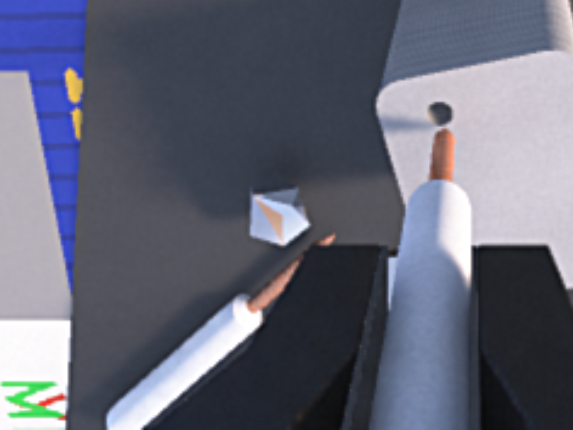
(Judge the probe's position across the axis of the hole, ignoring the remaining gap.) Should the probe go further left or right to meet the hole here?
left

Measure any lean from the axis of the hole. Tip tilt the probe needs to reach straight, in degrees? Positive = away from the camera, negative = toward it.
-14.4°

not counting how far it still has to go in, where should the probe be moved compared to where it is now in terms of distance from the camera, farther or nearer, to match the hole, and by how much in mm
nearer, 2.3 mm

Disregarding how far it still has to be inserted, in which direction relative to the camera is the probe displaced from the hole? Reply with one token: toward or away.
away
